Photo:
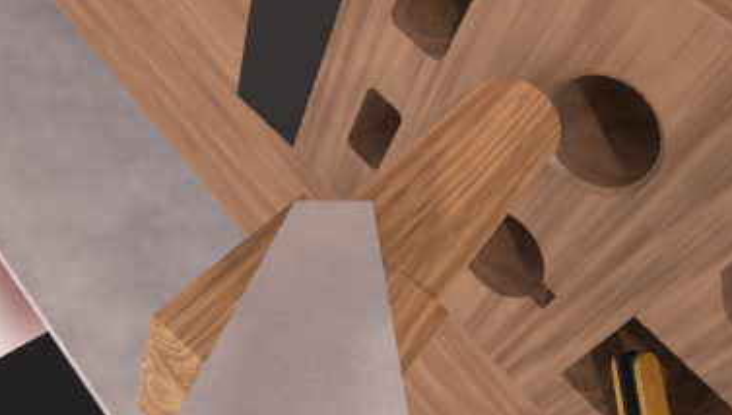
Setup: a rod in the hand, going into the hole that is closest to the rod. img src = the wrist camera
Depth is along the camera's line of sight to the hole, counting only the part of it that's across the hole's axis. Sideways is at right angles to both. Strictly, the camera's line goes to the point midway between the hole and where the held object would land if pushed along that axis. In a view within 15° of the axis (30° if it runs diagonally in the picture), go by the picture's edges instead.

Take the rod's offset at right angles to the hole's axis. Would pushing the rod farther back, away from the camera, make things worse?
Yes
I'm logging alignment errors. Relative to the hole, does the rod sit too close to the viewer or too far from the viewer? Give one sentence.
It sits too far from the viewer.
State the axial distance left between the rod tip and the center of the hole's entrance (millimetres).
12.5
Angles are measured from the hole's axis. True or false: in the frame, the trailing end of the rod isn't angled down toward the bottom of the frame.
False
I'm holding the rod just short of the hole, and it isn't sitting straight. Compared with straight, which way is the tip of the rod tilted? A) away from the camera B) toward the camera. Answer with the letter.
A
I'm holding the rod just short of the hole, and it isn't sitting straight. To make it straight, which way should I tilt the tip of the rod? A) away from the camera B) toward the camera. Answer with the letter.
B
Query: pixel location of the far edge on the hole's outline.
(554, 161)
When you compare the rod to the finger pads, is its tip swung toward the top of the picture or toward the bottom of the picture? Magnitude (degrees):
2° up
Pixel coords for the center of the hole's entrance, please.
(596, 135)
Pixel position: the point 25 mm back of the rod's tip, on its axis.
(474, 163)
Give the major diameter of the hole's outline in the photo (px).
123
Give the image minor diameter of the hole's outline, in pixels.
105
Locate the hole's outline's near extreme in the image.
(644, 104)
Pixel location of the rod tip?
(511, 124)
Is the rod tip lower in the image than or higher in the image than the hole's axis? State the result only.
higher
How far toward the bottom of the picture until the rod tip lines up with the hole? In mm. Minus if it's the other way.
17.0
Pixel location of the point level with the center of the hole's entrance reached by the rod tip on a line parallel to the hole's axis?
(532, 110)
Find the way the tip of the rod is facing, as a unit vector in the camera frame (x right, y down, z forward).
[0.54, -0.47, 0.70]
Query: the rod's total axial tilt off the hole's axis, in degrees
10
